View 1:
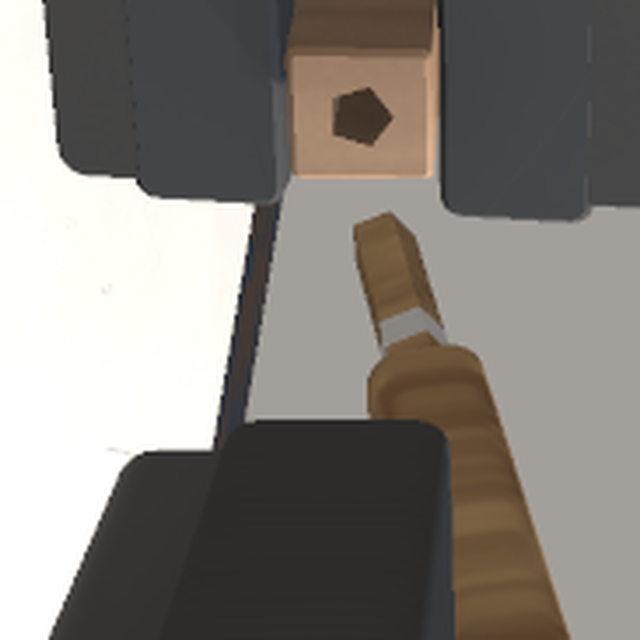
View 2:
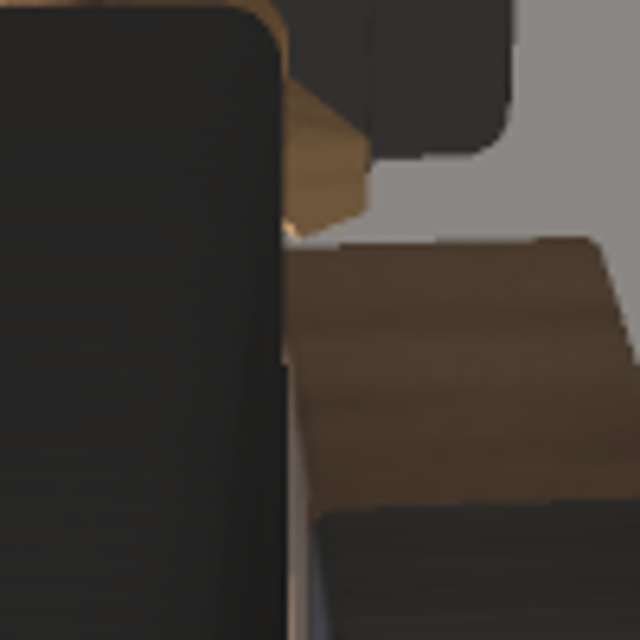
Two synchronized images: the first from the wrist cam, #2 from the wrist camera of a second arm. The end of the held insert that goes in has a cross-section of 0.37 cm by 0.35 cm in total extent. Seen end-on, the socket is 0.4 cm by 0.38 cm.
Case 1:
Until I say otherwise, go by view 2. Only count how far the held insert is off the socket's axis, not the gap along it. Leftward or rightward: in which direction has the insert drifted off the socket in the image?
Leftward

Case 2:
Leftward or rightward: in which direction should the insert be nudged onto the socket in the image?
Rightward

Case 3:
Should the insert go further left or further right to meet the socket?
right

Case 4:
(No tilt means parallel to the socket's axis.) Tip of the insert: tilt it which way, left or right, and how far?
13° to the left
